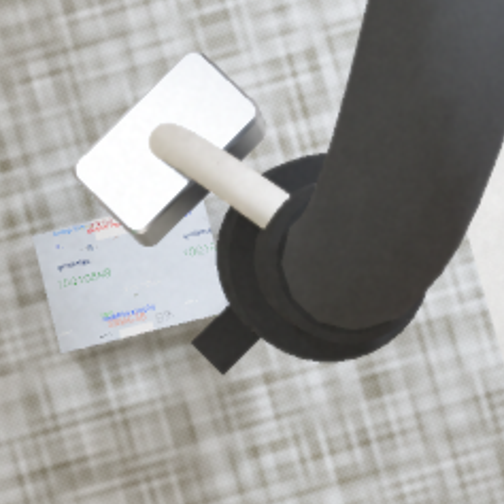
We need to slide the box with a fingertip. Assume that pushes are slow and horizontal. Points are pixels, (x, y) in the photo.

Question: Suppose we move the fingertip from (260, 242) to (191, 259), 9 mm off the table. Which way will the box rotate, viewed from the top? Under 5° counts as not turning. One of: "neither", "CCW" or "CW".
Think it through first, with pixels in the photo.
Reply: In the photo, it goes mostly left.
The center of mass is at (133, 274).
The push's line passes through the center of mass.
Pushing left, through the center of mass, slides it with almost no turn.
Answer: neither
